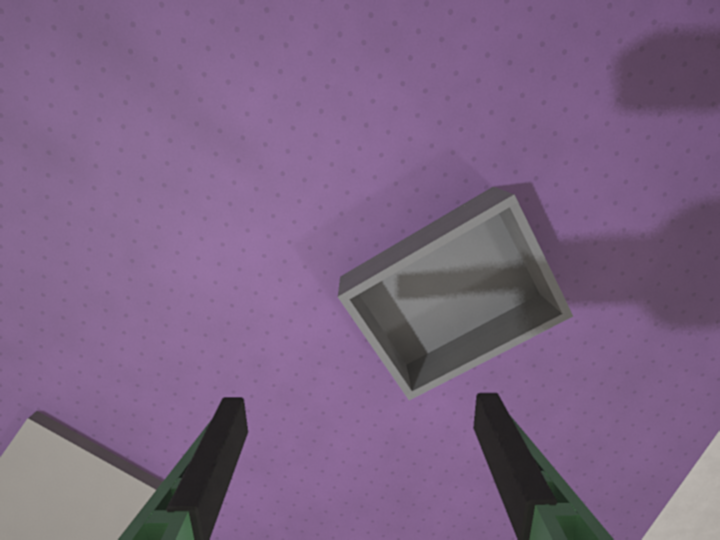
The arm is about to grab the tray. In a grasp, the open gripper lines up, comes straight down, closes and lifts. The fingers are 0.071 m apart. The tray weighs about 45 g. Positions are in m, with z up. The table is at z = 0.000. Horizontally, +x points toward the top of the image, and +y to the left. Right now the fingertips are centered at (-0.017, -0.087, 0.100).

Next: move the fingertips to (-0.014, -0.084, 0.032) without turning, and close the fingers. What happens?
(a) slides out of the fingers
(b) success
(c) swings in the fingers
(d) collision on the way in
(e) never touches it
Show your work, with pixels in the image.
Open fingertips: (276, 312) and (427, 310)
Their height above the table: 0.032 m
Way in: clear.
Between the pads: nothing. They close 0.004 m short of it.
Answer: e

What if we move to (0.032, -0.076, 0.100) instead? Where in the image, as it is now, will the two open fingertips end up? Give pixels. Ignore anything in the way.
(189, 264) and (450, 260)

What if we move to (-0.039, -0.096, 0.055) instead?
(299, 386) and (461, 383)

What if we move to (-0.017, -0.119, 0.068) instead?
(349, 359) and (531, 355)

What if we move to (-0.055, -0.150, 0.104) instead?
(441, 516) and (653, 512)
